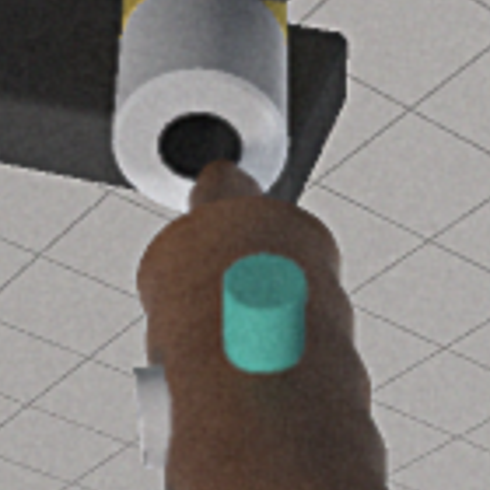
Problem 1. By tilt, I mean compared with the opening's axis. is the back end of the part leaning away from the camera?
yes
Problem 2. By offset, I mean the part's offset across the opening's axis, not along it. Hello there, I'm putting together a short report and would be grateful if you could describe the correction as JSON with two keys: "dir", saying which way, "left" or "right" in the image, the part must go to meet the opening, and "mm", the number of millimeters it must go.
{"dir": "left", "mm": 1}
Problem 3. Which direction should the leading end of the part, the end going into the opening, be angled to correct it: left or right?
right
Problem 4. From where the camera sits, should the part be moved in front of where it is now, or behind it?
in front
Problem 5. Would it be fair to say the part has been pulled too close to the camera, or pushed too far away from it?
pushed
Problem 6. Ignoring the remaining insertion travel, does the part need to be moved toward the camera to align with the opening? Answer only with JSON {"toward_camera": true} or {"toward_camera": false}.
{"toward_camera": true}
